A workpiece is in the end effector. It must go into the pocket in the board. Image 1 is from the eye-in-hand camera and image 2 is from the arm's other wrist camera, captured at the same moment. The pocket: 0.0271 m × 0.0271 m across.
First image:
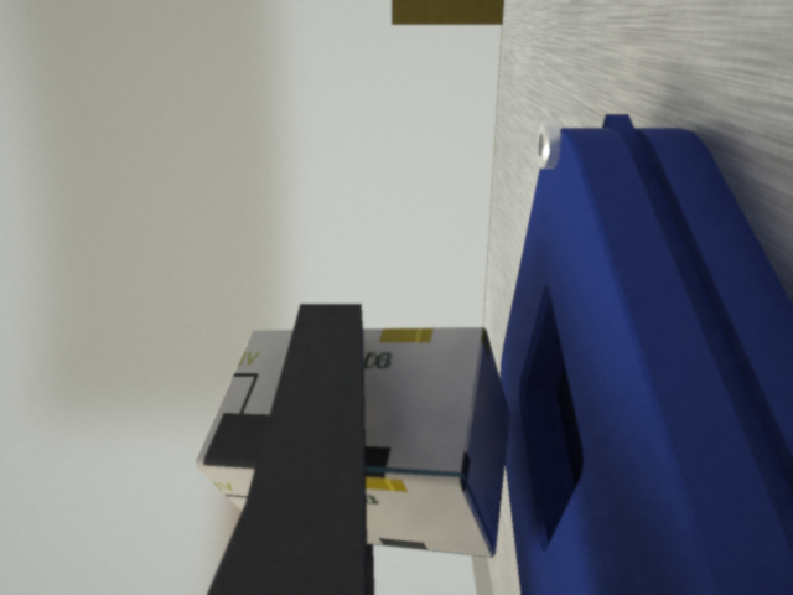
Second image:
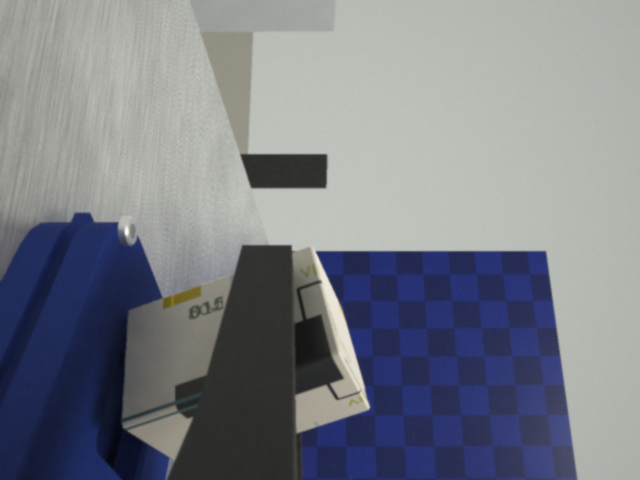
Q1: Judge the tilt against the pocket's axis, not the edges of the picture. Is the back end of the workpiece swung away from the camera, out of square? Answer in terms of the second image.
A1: No
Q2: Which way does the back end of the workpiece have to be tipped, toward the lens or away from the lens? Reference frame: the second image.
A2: Away from the lens
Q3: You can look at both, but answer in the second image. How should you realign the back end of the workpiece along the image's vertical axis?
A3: Tilt it down
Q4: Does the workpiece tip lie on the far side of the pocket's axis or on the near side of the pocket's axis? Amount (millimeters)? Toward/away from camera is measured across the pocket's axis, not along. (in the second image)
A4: Near side, 7 mm
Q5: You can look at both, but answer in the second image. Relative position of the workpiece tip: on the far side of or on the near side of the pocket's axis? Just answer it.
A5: Near side
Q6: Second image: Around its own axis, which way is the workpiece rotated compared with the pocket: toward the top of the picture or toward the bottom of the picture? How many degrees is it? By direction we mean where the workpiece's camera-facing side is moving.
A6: 0 degrees
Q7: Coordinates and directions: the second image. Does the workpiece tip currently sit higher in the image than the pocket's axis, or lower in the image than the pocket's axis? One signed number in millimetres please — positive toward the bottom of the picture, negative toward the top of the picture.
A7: -3
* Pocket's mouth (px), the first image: [544, 419]
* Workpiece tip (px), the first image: [490, 443]
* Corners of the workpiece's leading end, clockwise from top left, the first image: [485, 323], [510, 414], [495, 560], [461, 483]
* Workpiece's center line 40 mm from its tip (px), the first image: [262, 432]
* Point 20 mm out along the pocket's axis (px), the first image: [404, 419]
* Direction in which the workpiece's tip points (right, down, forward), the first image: [0.94, -0.03, -0.34]
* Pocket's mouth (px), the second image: [134, 406]
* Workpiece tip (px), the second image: [158, 390]
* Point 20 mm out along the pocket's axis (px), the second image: [225, 405]
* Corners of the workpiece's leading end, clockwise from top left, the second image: [127, 307], [185, 363], [188, 471], [119, 428]
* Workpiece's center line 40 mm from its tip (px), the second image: [338, 328]
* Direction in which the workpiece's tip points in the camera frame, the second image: [-0.94, 0.33, 0.07]
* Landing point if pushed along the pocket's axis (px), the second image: [125, 390]
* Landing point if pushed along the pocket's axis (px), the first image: [535, 443]
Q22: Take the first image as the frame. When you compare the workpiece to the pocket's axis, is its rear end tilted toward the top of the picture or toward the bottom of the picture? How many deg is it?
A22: Up, 2 degrees
